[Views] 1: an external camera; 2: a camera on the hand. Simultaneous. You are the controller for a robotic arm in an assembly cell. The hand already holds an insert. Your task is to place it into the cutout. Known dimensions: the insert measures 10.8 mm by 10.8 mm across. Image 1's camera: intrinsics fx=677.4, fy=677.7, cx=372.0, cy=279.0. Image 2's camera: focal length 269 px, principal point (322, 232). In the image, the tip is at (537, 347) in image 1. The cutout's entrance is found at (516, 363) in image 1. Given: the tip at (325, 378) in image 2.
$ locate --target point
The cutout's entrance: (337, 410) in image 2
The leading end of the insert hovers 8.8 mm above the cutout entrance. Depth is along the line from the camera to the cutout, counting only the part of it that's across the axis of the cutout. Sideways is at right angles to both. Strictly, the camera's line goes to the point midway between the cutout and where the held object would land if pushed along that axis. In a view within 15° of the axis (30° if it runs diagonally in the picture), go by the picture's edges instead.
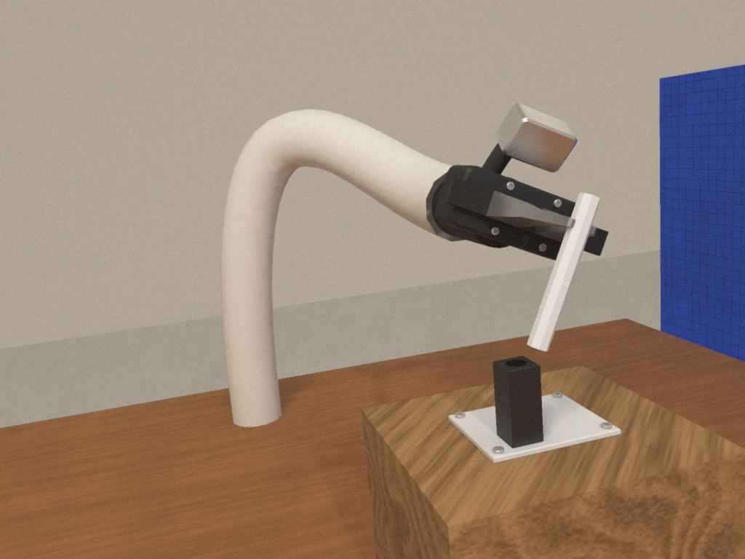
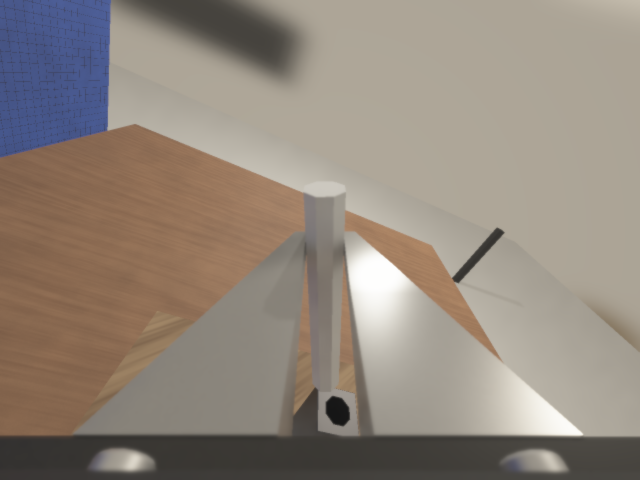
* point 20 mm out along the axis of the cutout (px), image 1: (514, 327)
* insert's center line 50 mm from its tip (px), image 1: (568, 258)
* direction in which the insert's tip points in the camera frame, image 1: [-0.31, 0.95, 0.08]
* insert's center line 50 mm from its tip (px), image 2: (325, 288)
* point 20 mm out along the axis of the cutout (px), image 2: (359, 385)
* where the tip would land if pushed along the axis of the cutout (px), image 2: (317, 389)
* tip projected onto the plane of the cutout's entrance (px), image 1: (537, 363)
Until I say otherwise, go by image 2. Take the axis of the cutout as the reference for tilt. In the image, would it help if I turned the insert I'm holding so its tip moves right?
No
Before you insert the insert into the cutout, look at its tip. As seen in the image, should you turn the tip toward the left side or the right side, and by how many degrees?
The left side, 19 degrees
